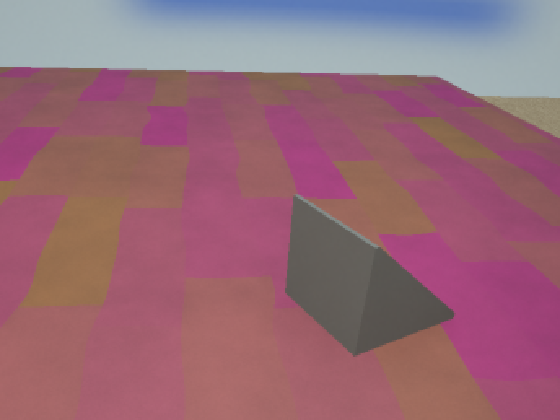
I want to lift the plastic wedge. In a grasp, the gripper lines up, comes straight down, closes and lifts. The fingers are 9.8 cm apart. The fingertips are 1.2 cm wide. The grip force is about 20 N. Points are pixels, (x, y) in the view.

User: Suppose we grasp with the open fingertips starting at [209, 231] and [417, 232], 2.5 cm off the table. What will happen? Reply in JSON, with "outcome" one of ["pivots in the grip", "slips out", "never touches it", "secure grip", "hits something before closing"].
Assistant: {"outcome": "slips out"}
